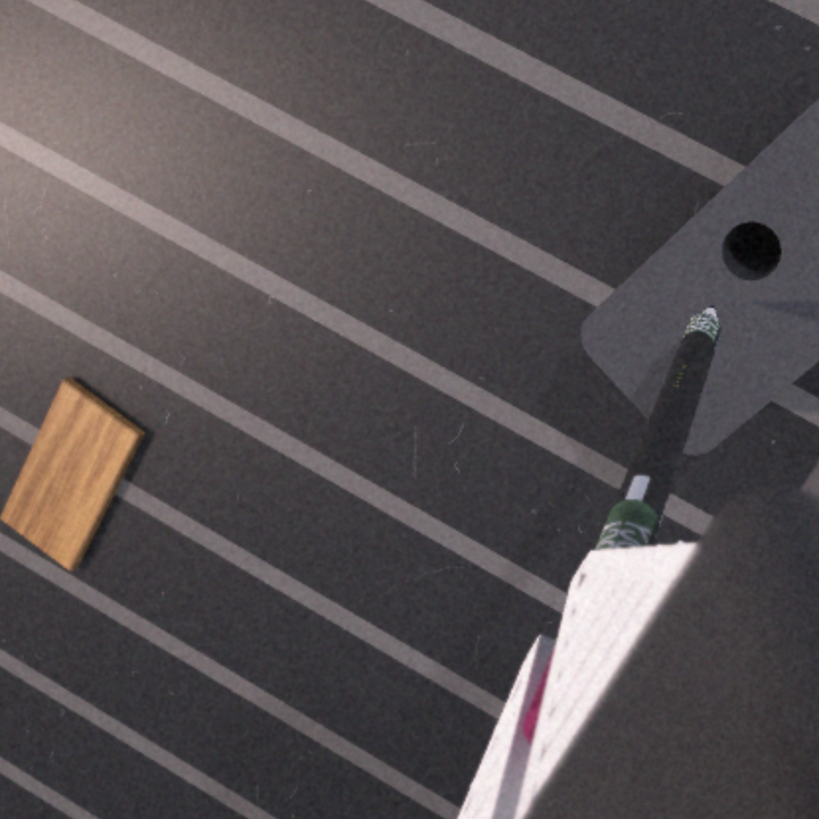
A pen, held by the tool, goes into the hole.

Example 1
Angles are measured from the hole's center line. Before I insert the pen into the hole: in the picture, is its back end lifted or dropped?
Dropped
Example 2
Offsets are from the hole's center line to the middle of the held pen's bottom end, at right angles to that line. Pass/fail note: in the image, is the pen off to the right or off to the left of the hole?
Off to the left
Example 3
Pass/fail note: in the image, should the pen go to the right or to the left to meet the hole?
To the right
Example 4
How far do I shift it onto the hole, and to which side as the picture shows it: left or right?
7.5 mm to the right
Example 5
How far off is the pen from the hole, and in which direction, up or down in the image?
11.6 mm down
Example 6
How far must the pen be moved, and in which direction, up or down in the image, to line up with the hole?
11.6 mm up
